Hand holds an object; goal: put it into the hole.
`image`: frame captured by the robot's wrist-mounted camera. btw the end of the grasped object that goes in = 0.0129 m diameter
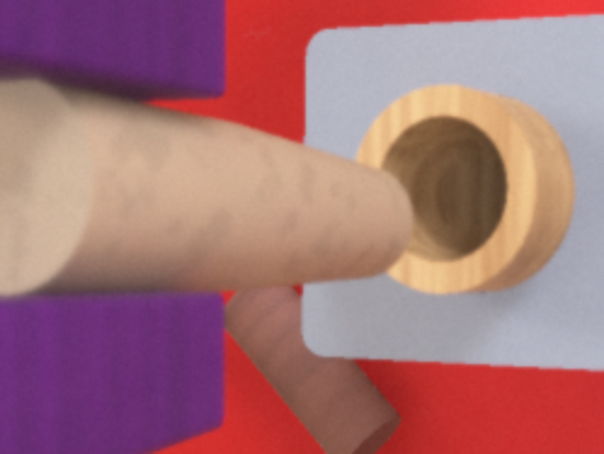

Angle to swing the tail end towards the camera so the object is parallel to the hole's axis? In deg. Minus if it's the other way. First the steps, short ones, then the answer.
If it were straight, the object would be seen about 31° from end-on
It's seen about 32° from end-on
Its tail end leans 32 - 31 = 1° away from the camera, so its tip points towards the camera
So: 1
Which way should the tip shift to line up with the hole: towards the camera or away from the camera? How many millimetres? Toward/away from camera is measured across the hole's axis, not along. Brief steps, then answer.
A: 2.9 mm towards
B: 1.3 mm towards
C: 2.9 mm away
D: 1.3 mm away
Tip at (364, 222), hole at (441, 189)
Gap along the axis ≈ 8.6 mm
Pushed straight in, it lands at (411, 224)
Its miss has a component of 27.3 px away from the camera
Scale that way ≈ 9.44 px/mm
Offset = 27.3 / 9.44 = 2.9 mm
So: A
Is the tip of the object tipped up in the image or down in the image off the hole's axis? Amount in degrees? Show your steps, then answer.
Tip at (364, 222)
30 mm back along its center line: (131, 198)
If it were straight, that would be at (138, 212)
The difference has a component of 13.8 px up in the image
At about 14.43 px/mm, that's 13.8 / 14.43 = 1.0 mm
Its tail end leans asin(1.0 / 30) = 2° that way, so its tip points down in the image
So: down, 2°
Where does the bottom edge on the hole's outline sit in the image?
(436, 262)
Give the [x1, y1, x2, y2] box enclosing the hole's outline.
[377, 115, 507, 262]
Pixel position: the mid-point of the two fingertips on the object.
(152, 196)
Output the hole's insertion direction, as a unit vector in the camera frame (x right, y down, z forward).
[0.39, 0.01, 0.92]
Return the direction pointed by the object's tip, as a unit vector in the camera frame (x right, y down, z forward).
[0.41, 0.04, 0.91]
